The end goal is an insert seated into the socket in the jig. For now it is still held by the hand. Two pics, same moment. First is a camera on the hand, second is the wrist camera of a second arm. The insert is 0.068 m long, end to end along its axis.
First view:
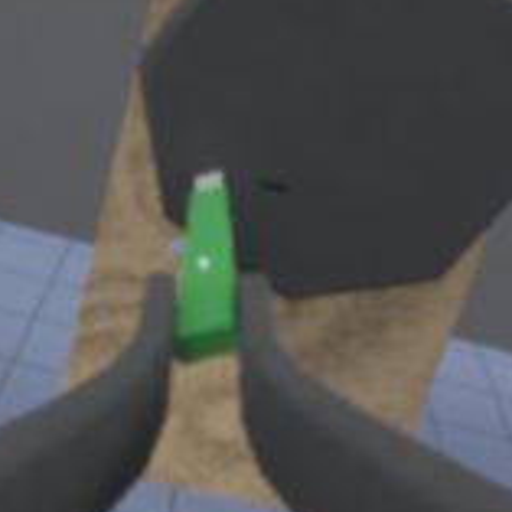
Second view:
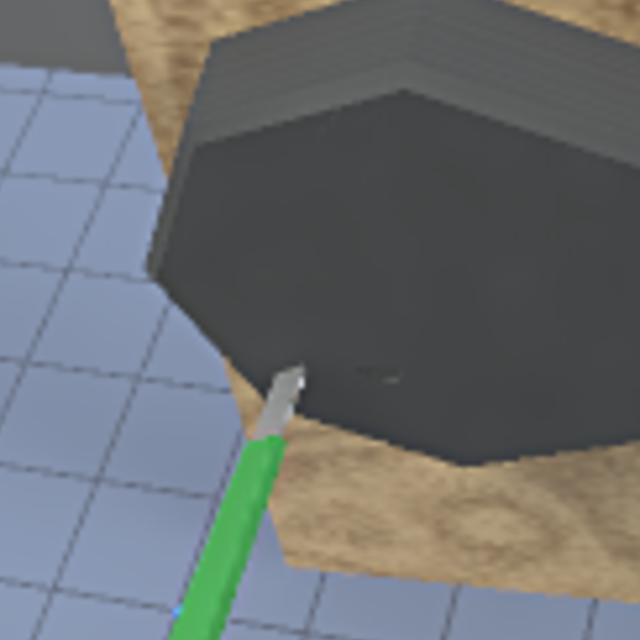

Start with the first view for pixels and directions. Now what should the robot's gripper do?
Swing the insert's rear end 8 degrees away from the camera, pivoting on its tip. Twist it 29 degrees clockwise, as seen from its rear end. Move the insert 10 mm right and 3 mm away from the camera. Then slide it straight in.
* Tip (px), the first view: (209, 177)
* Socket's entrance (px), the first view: (273, 188)
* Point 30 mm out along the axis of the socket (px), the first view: (287, 271)
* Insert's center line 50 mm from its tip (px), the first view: (207, 281)
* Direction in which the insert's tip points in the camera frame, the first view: [0.00, -0.20, 0.98]
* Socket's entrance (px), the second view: (382, 374)
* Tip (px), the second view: (293, 372)
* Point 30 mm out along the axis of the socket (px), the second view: (330, 600)
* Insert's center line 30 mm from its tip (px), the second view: (218, 573)
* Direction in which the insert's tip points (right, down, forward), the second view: [0.24, -0.71, 0.66]
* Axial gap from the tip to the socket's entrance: 0 mm
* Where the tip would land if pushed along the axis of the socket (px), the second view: (293, 370)
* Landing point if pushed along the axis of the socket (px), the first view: (209, 176)
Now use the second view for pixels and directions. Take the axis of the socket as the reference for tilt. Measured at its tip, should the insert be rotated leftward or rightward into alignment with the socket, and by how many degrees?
Leftward, 4°
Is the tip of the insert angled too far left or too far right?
Too far right
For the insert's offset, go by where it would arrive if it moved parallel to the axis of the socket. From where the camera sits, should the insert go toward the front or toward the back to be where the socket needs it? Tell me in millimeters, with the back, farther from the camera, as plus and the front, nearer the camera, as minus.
-4 mm
